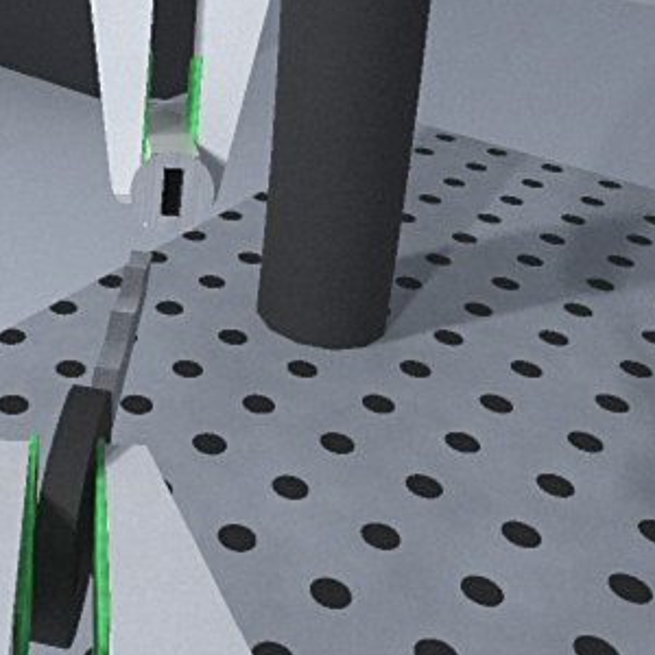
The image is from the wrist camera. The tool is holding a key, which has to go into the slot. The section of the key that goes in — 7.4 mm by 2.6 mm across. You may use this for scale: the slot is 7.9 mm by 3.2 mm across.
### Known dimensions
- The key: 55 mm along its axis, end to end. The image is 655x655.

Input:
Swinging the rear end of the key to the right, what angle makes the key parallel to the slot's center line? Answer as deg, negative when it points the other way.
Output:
14

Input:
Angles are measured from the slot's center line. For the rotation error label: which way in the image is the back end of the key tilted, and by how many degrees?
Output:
Left, 14°

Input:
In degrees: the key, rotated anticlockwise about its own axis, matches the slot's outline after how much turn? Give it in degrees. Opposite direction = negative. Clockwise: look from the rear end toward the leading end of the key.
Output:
0

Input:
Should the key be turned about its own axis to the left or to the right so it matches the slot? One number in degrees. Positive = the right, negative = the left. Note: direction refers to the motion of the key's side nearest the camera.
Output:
0
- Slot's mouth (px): x=172, y=192
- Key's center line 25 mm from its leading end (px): x=107, y=383

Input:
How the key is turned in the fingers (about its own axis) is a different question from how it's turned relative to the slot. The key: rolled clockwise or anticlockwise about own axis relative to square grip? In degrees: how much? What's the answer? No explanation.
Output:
1° clockwise

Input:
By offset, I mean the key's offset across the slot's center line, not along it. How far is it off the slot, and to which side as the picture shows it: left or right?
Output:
6 mm to the left

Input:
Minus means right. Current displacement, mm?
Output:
6 mm
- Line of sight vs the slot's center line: 17°
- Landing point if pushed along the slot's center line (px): x=131, y=196

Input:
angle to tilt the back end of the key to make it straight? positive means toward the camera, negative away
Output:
+12°

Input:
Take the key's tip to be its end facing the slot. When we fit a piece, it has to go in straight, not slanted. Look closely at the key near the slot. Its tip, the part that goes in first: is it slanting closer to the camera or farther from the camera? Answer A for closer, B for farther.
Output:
A
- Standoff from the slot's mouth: 29 mm
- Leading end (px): x=141, y=258
